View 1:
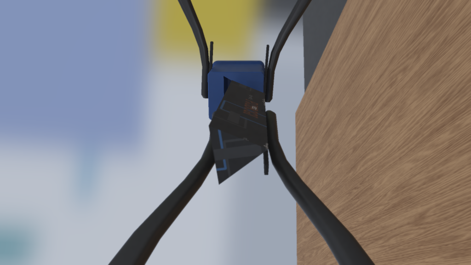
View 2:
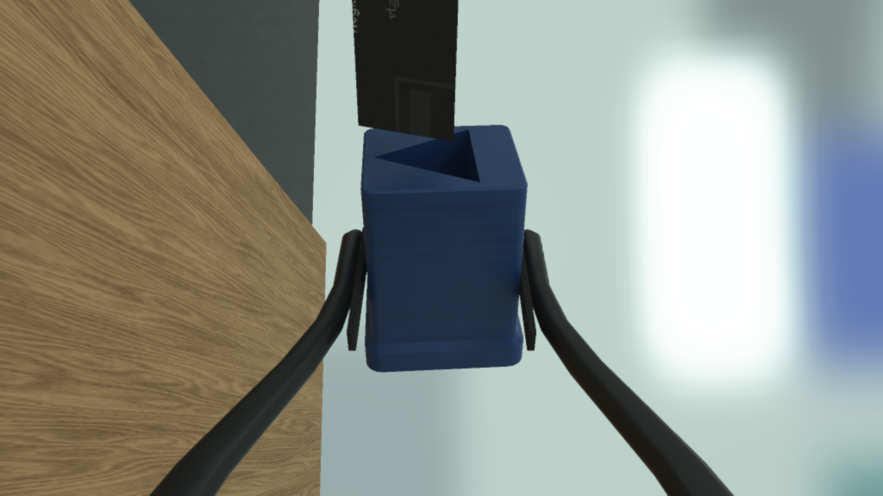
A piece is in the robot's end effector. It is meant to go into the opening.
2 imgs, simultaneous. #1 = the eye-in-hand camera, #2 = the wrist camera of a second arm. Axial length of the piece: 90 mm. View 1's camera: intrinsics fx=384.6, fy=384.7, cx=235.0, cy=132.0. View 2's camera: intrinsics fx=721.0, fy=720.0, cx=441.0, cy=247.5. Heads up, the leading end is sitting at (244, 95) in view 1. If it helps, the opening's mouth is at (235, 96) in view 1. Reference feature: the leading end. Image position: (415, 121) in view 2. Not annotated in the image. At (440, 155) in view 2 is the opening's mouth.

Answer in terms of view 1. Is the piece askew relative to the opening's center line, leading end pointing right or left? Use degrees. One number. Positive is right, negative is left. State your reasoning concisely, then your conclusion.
Leading end at (244, 95)
50 mm back along its center line: (239, 119)
If it were straight, that would be at (242, 121)
The difference has a component of 2.9 px left
At about 2.66 px/mm, that's 2.9 / 2.66 = 1.1 mm
Its tail end leans asin(1.1 / 50) = 1° that way, so its leading end points right
Answer: 1

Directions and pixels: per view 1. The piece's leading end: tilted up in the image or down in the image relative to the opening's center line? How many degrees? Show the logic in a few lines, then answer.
Leading end at (244, 95)
50 mm back along its center line: (239, 119)
If it were straight, that would be at (242, 121)
The difference has a component of 2.1 px up in the image
At about 2.58 px/mm, that's 2.1 / 2.58 = 0.8 mm
Its tail end leans asin(0.8 / 50) = 1° that way, so its leading end points down in the image
Answer: Down, 1 degree

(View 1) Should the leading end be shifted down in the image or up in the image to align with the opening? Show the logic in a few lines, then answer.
Leading end at (244, 95), opening at (235, 96)
Gap along the axis ≈ 7.8 mm
Pushed straight in, it lands at (244, 93)
Its miss has a component of 3.7 px up in the image
Scale that way ≈ 1.9 px/mm
Offset = 3.7 / 1.9 = 1.9 mm
Answer: Down

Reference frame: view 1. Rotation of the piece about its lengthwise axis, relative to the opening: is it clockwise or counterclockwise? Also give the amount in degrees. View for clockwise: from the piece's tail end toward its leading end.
Counterclockwise, 8 degrees

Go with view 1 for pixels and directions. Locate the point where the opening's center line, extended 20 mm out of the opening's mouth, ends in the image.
(234, 104)

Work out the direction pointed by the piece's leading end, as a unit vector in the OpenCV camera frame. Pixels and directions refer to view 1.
[0.06, -0.27, 0.96]

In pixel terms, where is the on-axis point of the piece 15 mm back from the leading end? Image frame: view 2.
(415, 38)

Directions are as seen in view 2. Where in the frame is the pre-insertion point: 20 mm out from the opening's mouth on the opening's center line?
(440, 49)

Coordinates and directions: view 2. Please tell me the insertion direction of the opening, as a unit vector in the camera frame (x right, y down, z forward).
[0.00, 0.82, 0.57]

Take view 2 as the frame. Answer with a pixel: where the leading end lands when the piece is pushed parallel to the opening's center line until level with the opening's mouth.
(416, 160)

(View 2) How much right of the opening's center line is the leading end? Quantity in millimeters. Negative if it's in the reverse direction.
-4.5
